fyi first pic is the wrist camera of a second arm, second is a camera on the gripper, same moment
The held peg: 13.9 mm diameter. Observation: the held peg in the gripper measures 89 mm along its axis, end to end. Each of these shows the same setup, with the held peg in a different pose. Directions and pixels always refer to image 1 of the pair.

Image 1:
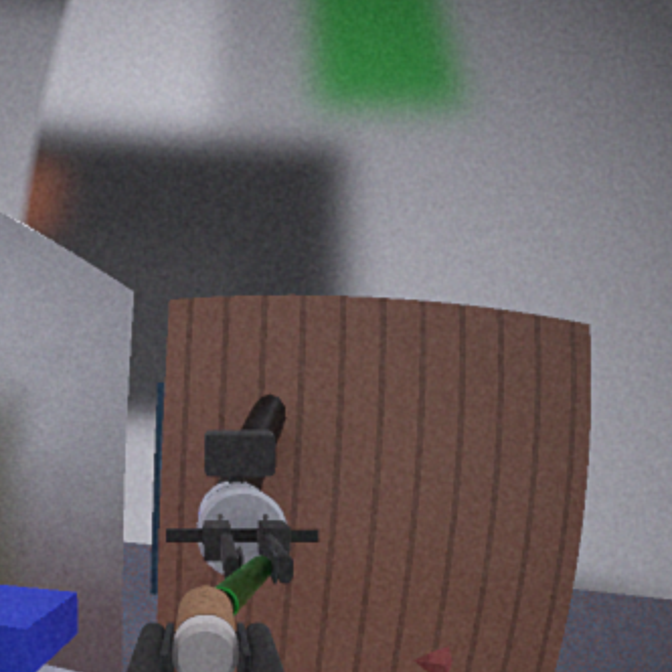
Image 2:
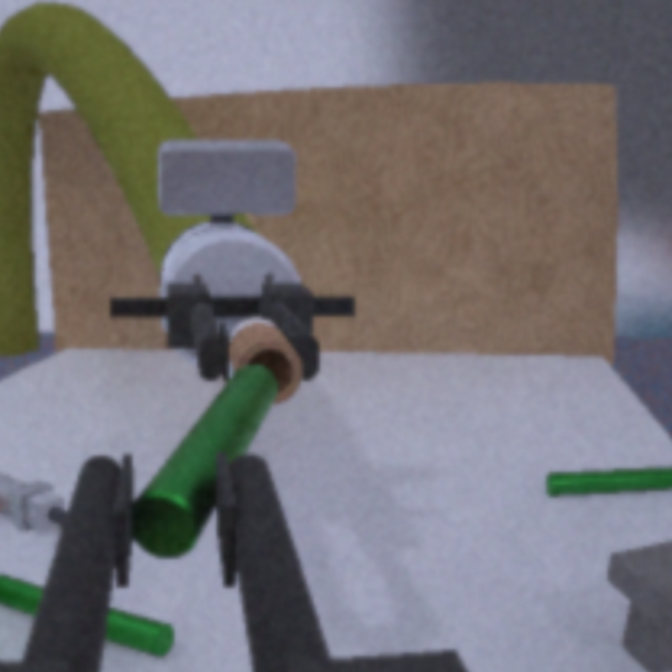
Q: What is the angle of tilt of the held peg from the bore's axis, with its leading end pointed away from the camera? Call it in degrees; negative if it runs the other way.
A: -3.8
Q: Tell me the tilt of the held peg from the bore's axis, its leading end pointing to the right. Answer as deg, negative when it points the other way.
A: -15.9
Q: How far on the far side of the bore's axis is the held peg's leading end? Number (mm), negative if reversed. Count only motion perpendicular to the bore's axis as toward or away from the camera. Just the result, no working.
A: +1.3

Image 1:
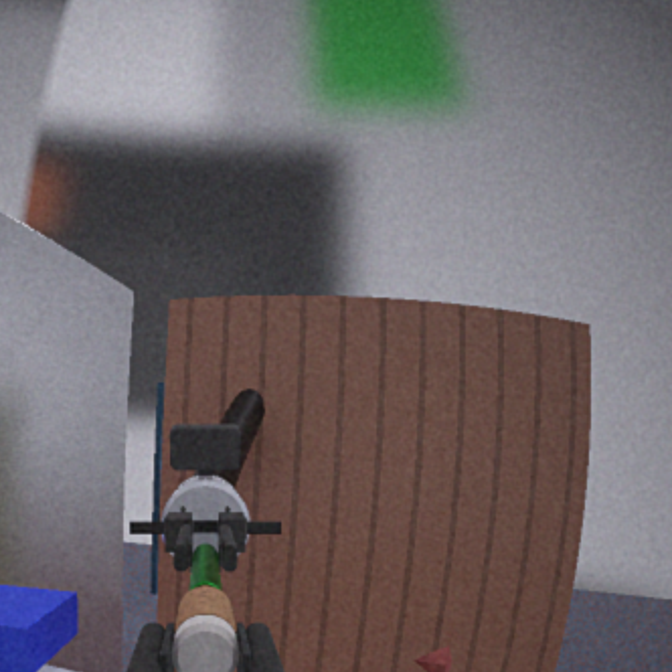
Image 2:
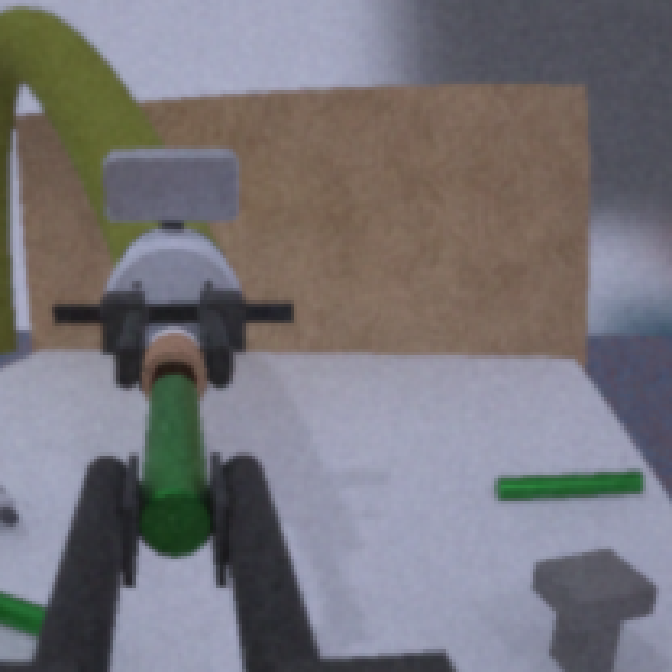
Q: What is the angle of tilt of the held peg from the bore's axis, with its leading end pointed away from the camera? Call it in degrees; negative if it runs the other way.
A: 0.0
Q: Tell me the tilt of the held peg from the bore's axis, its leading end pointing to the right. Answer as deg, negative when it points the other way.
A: 0.0
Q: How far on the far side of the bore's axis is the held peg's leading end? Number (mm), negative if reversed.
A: 0.0

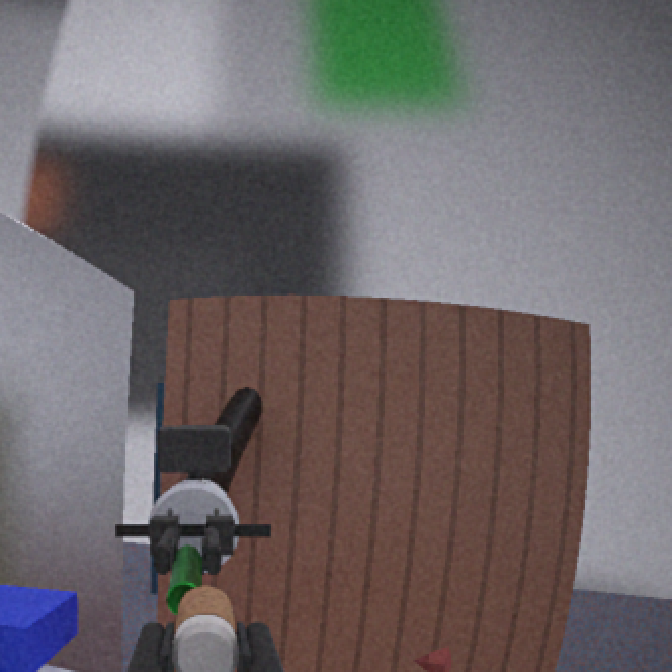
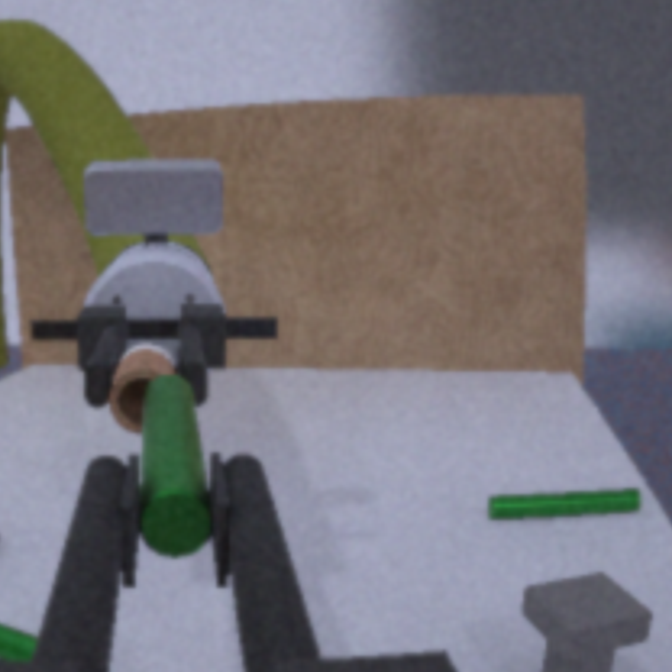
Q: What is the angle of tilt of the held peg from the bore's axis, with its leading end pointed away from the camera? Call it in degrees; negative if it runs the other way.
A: -1.2
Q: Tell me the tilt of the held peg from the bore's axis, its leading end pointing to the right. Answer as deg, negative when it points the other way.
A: +0.9
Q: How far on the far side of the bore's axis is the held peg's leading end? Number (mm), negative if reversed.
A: -2.2

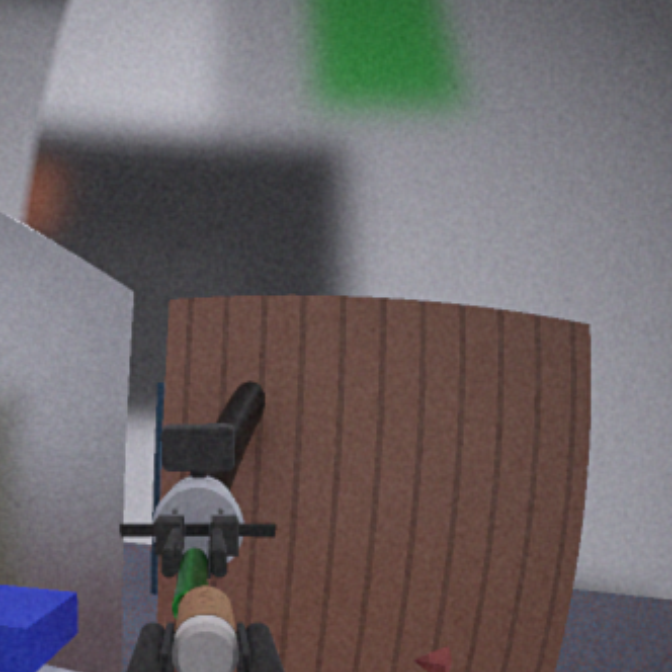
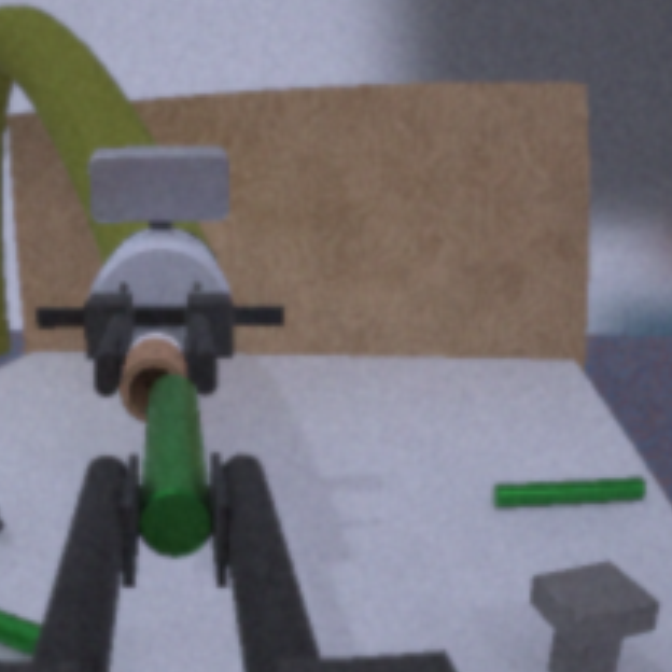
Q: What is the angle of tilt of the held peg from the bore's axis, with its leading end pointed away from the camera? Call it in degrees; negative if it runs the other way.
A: 0.0
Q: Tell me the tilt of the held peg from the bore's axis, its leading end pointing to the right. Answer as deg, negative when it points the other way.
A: +0.1
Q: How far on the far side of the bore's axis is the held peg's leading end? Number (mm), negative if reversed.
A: +0.7
